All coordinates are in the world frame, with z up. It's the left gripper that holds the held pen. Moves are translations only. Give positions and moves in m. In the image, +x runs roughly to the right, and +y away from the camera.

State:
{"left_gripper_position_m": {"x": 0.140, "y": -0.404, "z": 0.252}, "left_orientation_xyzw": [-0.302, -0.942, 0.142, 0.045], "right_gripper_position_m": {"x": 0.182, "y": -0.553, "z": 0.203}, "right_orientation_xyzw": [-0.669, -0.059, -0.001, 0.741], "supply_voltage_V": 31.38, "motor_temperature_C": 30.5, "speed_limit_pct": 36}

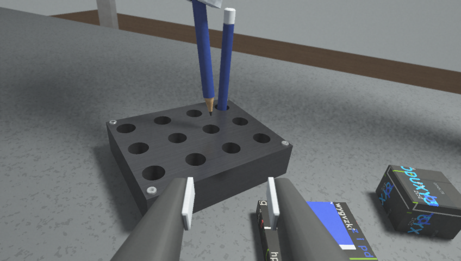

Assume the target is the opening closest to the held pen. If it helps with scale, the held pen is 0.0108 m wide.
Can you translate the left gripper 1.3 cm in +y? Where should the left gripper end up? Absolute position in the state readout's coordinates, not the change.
{"x": 0.140, "y": -0.391, "z": 0.252}
